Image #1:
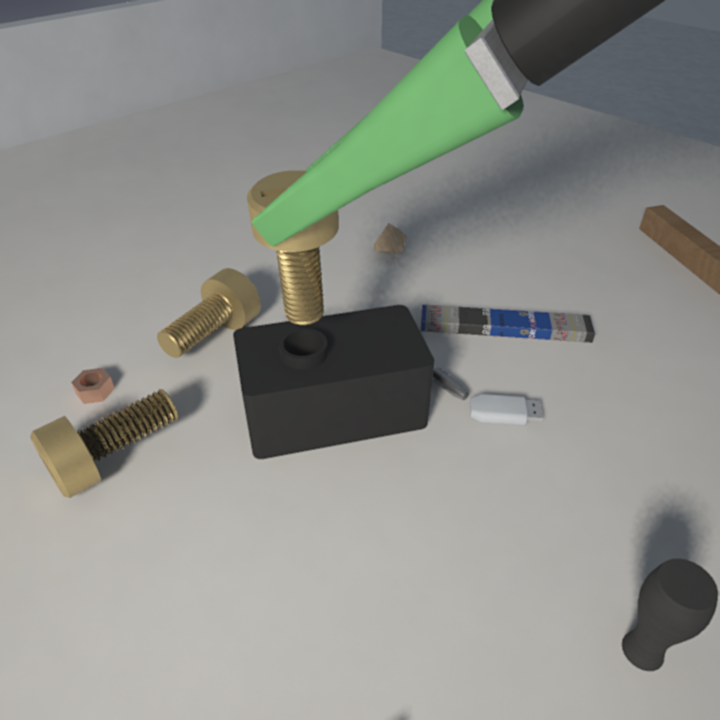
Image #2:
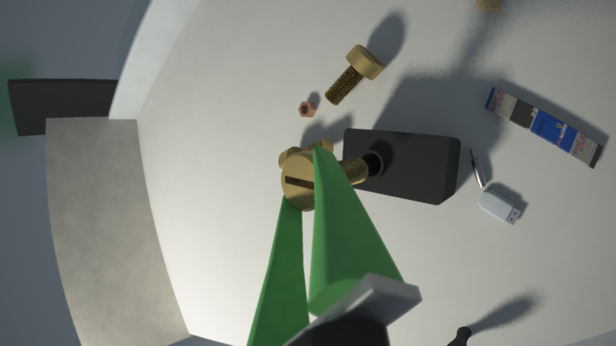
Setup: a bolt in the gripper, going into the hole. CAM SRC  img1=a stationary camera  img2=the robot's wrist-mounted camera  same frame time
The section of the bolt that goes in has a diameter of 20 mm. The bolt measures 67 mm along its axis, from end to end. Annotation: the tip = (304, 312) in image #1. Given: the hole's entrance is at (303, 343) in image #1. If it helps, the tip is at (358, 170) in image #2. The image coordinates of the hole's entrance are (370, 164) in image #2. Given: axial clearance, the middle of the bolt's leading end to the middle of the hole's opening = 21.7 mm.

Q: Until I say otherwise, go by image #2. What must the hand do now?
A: Swing the bolt's back end 2° up in the image and 2° closer to the camera, pivoting on its tip. Move the bolt 3.3 mm up in the image and 0.7 mm farther from the camera. Then slide it straight in.
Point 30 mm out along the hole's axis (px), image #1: (299, 295)
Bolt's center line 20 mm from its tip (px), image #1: (301, 279)
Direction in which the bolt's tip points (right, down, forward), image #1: [0.01, 0.71, 0.70]
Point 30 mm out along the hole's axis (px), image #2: (351, 166)
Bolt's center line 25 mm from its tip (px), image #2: (339, 174)
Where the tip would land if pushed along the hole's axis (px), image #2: (371, 168)
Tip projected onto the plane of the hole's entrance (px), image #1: (307, 346)

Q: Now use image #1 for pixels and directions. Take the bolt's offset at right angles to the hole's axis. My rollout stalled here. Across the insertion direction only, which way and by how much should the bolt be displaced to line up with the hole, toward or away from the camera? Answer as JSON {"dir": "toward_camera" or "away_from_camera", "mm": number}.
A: {"dir": "away_from_camera", "mm": 2.8}

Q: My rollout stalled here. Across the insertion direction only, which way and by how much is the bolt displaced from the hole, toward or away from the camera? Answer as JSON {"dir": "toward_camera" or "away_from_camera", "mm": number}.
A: {"dir": "toward_camera", "mm": 2.8}

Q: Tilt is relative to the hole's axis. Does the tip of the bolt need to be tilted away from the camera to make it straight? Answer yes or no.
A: no
